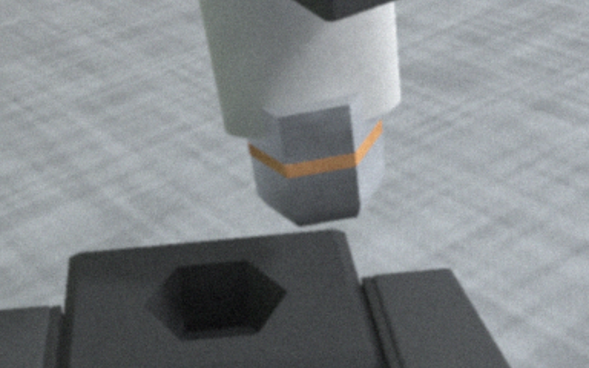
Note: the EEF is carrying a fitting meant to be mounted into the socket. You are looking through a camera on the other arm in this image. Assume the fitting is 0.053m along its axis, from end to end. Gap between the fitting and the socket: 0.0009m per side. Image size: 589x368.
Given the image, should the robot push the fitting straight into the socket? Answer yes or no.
No. Swing the fitting's back end 7 deg right, pivoting on its tip. Turn it 2 deg counterclockwise, as seen from its back end. Shift the fitting 11 mm left and 5 mm toward the camera. Then guide it straight in.
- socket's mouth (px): (215, 298)
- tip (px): (322, 195)
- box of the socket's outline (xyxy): [147, 260, 284, 340]
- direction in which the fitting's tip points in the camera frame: [0.18, 0.75, 0.64]
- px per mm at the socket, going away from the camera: 5.9
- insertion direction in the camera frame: [0.06, 0.76, 0.64]
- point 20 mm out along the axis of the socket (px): (198, 115)
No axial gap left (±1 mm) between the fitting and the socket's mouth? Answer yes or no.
no
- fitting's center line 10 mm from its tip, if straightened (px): (322, 101)
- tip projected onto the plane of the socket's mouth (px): (323, 263)
